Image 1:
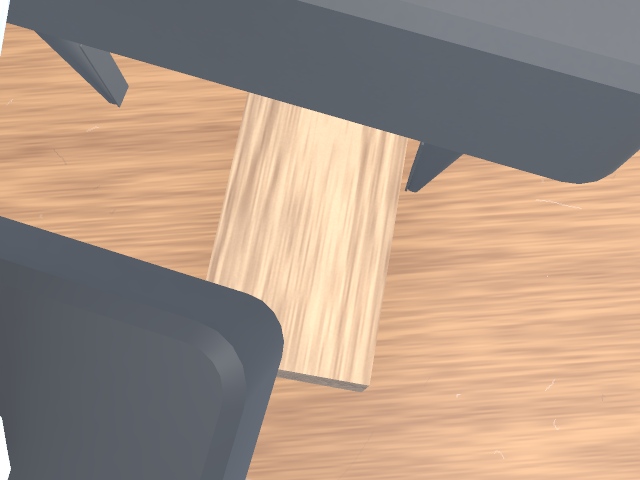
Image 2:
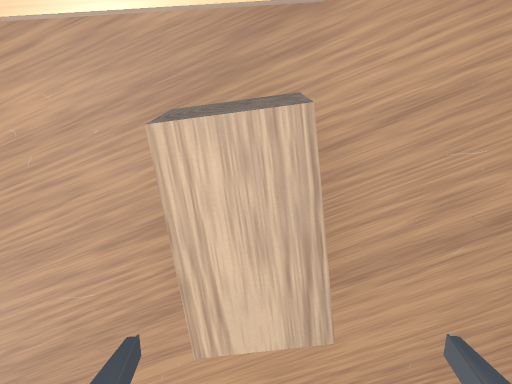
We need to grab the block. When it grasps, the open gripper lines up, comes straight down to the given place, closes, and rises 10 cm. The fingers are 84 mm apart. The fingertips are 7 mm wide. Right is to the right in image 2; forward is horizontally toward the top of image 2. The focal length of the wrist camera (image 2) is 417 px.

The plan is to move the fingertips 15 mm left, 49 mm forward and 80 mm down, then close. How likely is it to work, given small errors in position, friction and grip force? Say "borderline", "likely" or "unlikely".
likely

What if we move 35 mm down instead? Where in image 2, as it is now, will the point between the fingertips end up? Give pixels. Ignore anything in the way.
[284, 281]

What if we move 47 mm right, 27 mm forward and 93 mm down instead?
[377, 166]

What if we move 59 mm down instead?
[280, 251]

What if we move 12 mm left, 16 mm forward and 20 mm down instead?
[249, 260]

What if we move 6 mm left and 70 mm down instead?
[264, 240]

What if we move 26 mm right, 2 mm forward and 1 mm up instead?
[388, 340]

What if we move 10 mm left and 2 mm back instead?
[257, 350]
